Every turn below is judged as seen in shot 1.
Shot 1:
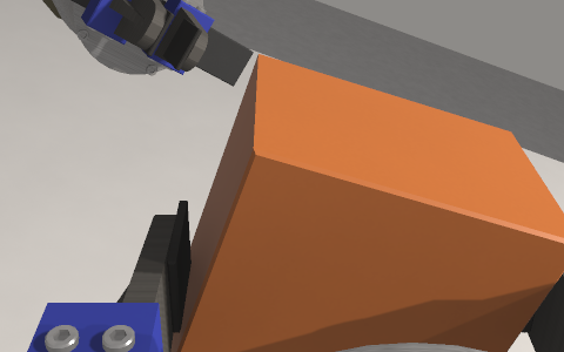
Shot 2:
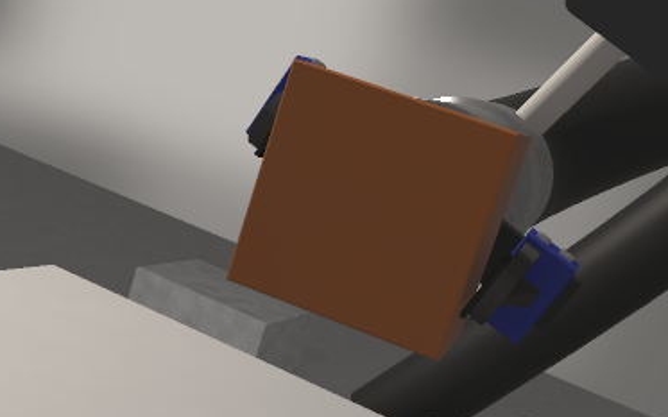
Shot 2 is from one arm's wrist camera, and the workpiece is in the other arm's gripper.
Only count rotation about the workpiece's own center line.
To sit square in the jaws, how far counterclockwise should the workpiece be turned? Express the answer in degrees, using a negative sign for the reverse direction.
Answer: +18.2
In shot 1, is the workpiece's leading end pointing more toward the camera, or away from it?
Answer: Away
